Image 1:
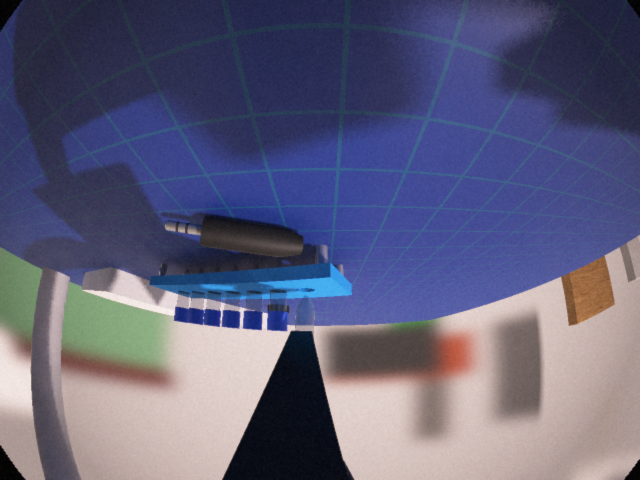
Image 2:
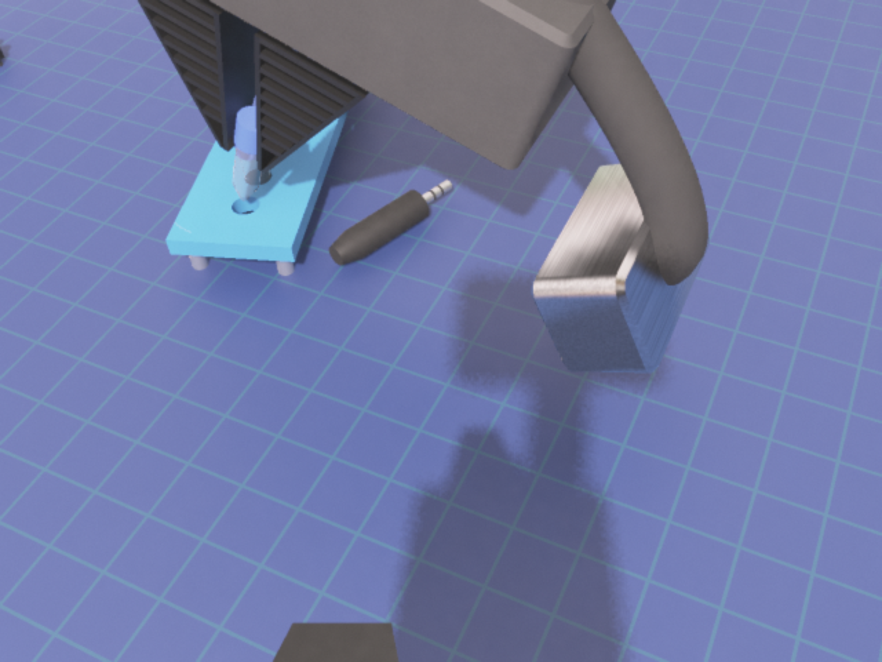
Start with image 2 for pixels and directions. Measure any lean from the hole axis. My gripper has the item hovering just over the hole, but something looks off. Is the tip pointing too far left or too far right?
Too far left.
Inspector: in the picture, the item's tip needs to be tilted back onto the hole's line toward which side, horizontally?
Right
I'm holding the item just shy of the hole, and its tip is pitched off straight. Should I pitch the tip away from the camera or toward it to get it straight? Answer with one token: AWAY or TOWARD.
TOWARD
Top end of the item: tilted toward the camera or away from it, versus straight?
Toward
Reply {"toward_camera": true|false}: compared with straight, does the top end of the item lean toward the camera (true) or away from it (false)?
{"toward_camera": true}
